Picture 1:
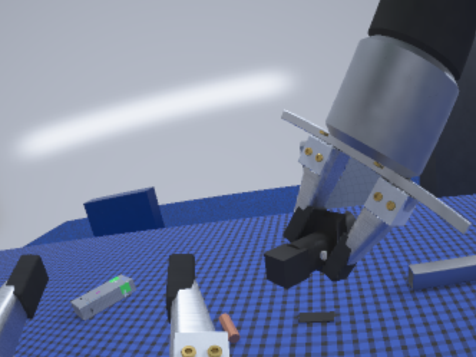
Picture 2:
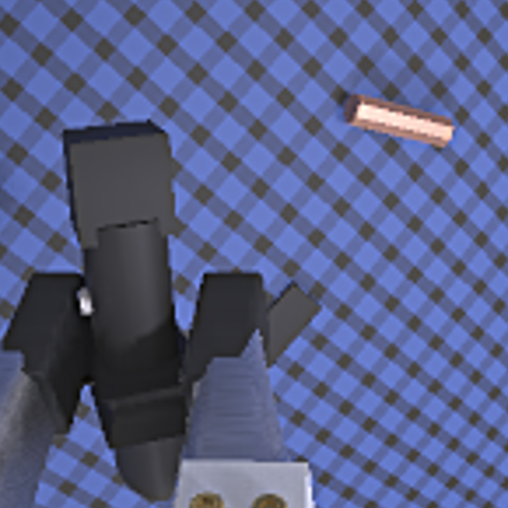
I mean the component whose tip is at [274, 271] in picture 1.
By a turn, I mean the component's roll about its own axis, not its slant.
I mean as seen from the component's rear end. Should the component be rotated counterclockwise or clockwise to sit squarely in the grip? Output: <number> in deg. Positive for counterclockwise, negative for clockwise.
26
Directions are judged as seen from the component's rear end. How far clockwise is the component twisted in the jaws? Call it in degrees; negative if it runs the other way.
26
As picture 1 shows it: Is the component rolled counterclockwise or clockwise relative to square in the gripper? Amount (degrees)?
Counterclockwise, 26°
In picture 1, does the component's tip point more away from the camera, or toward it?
Toward
